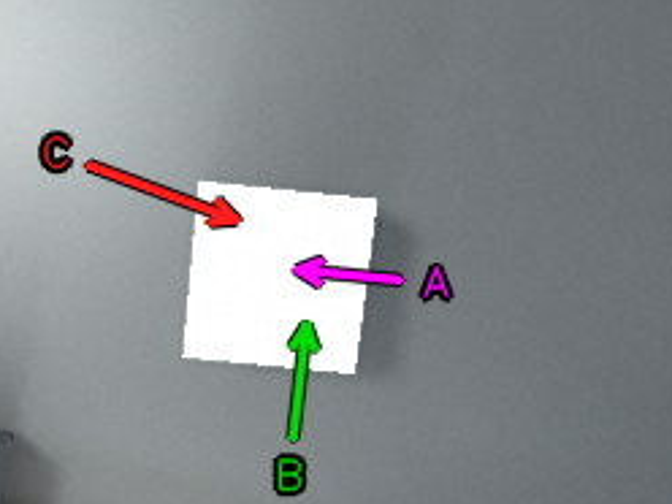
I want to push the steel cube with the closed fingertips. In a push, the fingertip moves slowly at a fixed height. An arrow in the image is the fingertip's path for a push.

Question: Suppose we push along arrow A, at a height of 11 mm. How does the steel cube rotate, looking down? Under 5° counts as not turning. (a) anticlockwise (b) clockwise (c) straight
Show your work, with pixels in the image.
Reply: The push goes from (399, 280) to (298, 270).
In the image, it goes mostly left.
The center of mass is at (274, 271). Projected to the push's height, it's at (272, 267).
The push's line passes through the center of mass.
Pushing left, through the center of mass, slides it with almost no turn.
Answer: c
